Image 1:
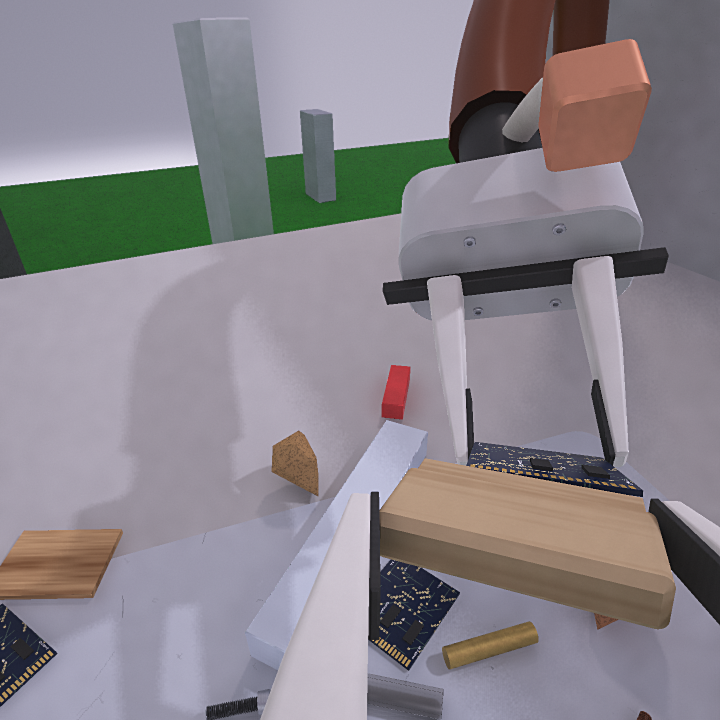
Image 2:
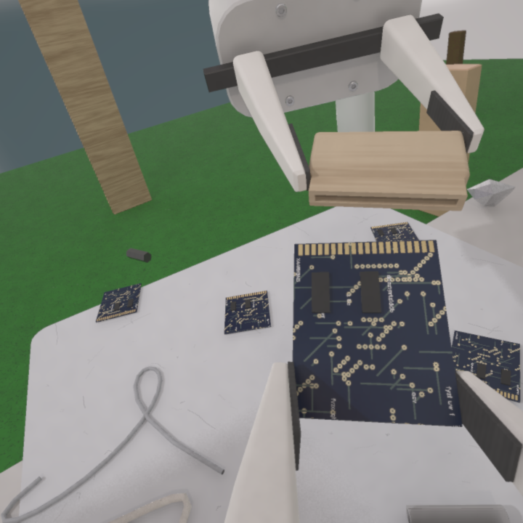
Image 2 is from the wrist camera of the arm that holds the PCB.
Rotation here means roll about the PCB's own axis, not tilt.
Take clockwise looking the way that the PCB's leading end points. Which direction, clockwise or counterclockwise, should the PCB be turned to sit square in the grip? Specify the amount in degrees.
10° clockwise

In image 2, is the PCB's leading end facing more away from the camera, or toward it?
Away

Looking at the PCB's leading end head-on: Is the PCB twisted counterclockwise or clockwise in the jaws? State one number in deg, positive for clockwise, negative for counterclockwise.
10
